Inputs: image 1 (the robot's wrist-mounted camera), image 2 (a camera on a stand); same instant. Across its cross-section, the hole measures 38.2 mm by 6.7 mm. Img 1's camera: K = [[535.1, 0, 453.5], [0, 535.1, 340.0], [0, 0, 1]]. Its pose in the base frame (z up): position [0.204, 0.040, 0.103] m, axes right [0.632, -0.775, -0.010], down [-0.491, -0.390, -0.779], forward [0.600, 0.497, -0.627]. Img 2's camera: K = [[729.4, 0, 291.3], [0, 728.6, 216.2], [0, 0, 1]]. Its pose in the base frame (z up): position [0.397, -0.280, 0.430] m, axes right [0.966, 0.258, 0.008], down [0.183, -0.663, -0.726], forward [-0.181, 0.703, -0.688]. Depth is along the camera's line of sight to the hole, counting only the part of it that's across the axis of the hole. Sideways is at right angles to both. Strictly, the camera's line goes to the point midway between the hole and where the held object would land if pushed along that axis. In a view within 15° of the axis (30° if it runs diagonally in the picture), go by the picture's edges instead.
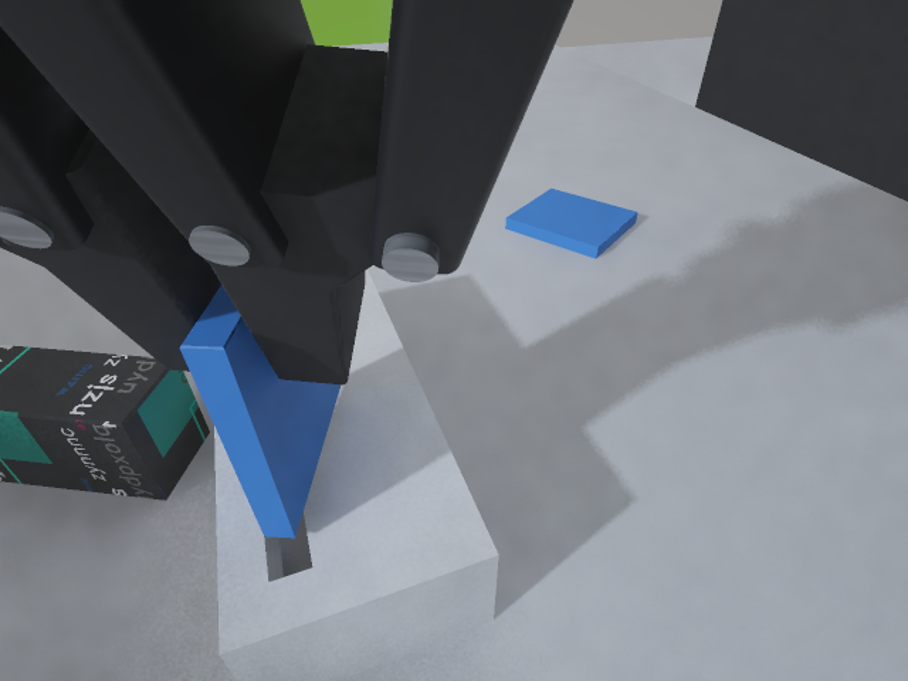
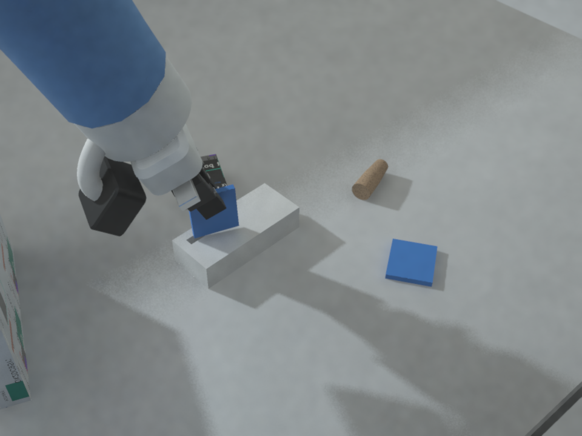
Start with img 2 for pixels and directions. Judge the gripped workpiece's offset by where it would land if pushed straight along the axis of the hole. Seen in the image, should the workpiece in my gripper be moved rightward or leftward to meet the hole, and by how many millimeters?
Leftward, 6.7 mm
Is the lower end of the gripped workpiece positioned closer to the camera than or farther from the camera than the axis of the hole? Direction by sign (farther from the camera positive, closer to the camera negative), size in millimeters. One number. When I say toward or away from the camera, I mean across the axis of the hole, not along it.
-3.3
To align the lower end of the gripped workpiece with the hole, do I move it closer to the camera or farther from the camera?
Farther
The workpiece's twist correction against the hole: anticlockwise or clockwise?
The twist correction is anticlockwise.
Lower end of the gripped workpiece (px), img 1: [309, 445]
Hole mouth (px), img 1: [278, 478]
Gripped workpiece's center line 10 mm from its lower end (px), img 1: [299, 409]
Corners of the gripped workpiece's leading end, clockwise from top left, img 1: [320, 375], [344, 376], [295, 538], [264, 537]
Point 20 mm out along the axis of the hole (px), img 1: [250, 400]
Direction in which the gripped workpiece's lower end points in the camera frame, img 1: [0.00, 0.75, 0.66]
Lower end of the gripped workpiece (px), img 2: [216, 230]
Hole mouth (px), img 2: [207, 230]
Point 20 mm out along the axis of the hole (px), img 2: [205, 211]
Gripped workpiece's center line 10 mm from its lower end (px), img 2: [214, 221]
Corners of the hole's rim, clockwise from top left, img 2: [186, 240], [223, 216], [228, 220], [191, 244]
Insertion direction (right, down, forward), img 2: [-0.01, 0.73, 0.69]
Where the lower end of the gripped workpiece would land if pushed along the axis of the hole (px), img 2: [216, 232]
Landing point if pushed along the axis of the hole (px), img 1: [312, 454]
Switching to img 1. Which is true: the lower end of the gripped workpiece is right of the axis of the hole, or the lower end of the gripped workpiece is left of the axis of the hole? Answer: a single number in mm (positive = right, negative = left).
6.9
